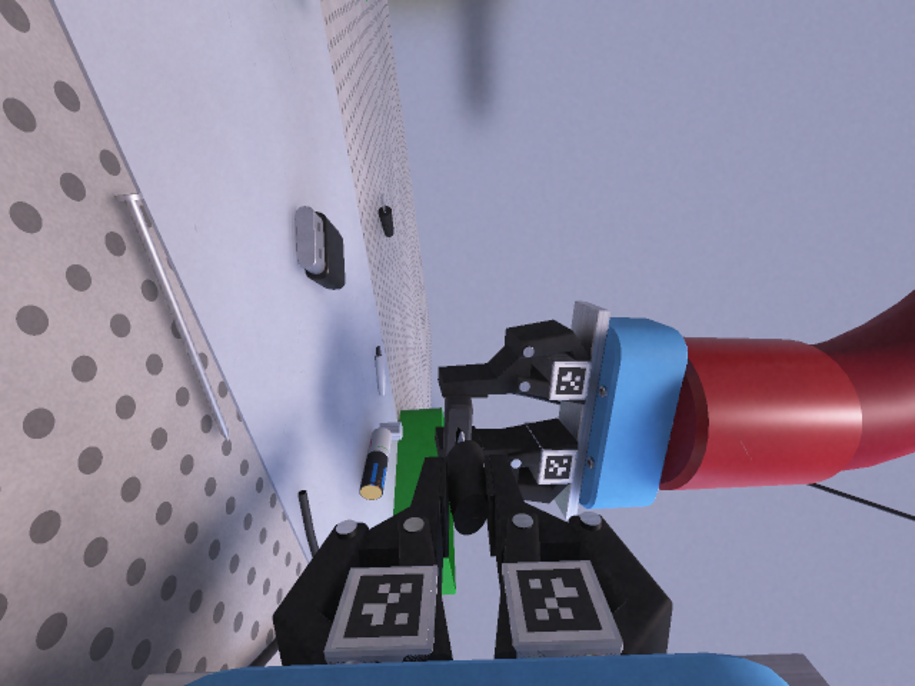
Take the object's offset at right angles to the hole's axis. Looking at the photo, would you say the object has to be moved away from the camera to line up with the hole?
Yes

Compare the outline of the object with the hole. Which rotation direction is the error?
Clockwise

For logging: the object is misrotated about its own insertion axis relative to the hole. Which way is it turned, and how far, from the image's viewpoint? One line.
clockwise 13 degrees

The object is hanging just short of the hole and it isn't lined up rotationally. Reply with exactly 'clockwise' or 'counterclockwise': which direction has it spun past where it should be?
clockwise

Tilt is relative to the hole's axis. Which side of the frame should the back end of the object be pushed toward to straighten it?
Left

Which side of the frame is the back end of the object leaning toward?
Right
